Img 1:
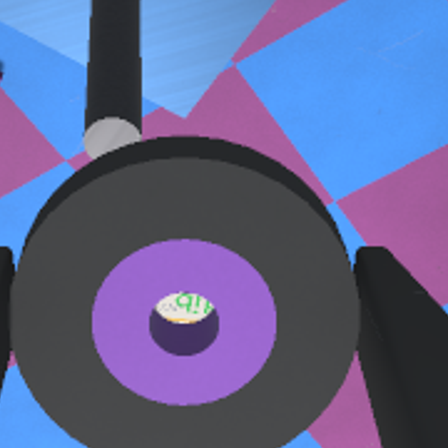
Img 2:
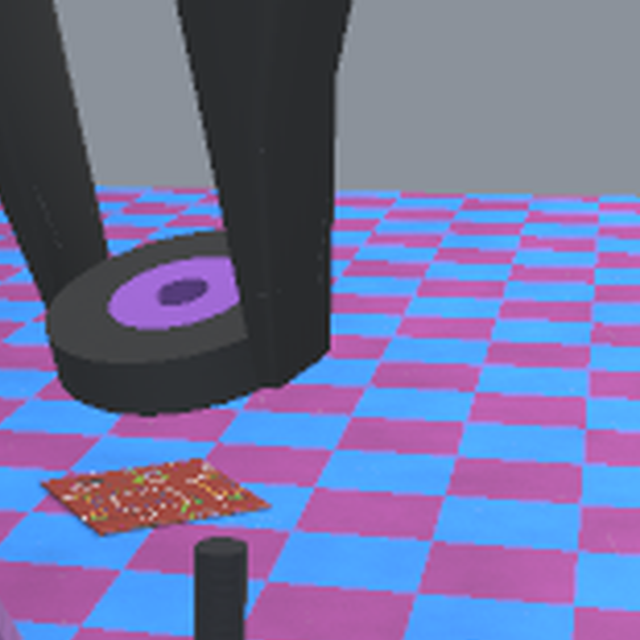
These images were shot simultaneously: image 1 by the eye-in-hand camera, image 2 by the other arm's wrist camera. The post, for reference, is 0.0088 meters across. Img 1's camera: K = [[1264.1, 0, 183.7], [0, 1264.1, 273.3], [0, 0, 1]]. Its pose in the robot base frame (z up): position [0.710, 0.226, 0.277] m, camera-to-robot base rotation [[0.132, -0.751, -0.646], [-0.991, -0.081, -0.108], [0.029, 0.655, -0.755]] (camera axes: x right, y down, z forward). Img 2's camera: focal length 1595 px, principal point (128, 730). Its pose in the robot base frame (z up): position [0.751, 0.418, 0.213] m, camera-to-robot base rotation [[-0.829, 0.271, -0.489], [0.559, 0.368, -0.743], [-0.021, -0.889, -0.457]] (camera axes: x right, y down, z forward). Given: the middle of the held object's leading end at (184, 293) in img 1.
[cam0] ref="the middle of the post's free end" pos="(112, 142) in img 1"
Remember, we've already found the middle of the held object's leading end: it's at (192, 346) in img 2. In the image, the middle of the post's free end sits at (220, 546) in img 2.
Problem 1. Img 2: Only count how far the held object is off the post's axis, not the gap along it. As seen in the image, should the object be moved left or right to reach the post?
Right

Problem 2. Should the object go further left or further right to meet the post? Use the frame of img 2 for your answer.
right

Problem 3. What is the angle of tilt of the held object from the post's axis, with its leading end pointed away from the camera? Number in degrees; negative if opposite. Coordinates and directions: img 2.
13

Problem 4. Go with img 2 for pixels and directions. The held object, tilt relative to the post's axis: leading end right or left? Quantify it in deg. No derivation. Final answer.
right, 11°

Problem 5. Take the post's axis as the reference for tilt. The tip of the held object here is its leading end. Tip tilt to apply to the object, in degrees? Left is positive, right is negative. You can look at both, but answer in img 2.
+11°

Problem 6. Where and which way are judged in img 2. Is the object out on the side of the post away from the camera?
Yes

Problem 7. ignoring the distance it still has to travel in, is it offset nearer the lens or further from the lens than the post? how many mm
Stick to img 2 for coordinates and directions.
further from the lens, 9.3 mm
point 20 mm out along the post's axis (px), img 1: (110, 224)
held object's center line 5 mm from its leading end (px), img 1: (184, 309)
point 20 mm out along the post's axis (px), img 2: (221, 428)
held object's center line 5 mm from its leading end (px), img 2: (186, 318)
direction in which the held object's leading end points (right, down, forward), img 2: [0.22, 0.75, 0.63]
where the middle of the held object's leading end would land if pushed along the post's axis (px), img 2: (193, 526)
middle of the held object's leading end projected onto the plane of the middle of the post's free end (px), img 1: (178, 158)
